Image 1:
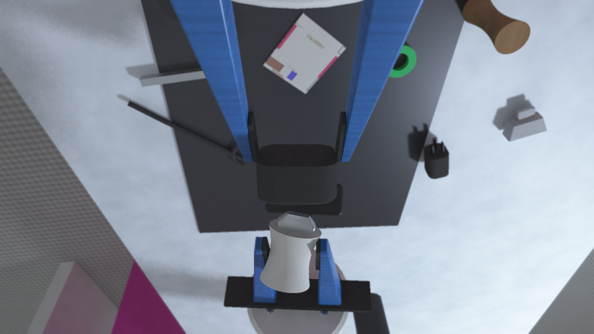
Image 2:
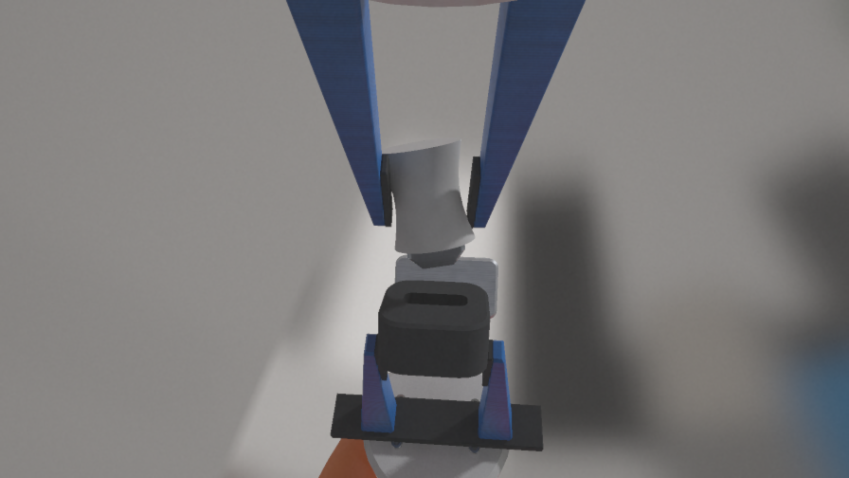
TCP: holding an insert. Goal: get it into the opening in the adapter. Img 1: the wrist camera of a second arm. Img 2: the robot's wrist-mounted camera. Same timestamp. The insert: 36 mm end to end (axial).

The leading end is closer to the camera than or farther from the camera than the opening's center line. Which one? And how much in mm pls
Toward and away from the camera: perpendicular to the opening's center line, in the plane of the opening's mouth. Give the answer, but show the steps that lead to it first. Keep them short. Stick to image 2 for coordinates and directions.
Leading end at (438, 264), opening at (435, 299)
Gap along the axis ≈ 11.6 mm
Pushed straight in, it lands at (437, 300)
Its miss has a component of 1.0 px closer to the camera
Scale that way ≈ 1.41 px/mm
Offset = 1.0 / 1.41 = 0.7 mm
Final answer: 0.7 mm closer
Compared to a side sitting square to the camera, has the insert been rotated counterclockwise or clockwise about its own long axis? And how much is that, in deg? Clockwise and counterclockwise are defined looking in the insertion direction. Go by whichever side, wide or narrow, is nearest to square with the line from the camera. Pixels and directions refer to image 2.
3° clockwise
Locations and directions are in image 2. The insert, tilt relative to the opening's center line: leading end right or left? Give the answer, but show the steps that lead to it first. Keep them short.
Leading end at (438, 264)
30 mm back along its center line: (421, 165)
If it were straight, that would be at (441, 164)
The difference has a component of 19.4 px left
At about 3.58 px/mm, that's 19.4 / 3.58 = 5.4 mm
Its tail end leans asin(5.4 / 30) = 10° that way, so its leading end points right
Final answer: right
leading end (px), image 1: (298, 214)
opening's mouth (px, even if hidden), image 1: (297, 190)
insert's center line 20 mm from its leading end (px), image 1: (290, 252)
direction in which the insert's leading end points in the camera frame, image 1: [0.18, -0.93, -0.33]
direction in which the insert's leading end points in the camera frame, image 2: [0.16, 0.94, 0.31]
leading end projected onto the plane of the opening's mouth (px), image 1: (298, 190)
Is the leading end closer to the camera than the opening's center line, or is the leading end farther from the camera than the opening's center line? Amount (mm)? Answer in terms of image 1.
0.7 mm farther
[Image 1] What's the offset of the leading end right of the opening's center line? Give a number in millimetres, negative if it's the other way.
0.6
